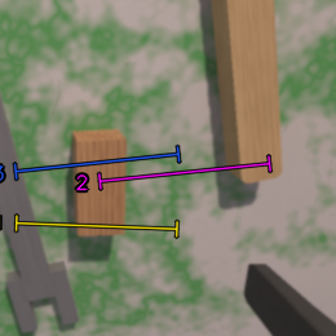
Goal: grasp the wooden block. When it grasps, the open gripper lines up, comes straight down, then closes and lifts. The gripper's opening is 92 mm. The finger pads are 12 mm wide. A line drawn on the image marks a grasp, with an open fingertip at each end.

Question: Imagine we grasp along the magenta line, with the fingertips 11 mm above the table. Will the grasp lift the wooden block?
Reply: No.
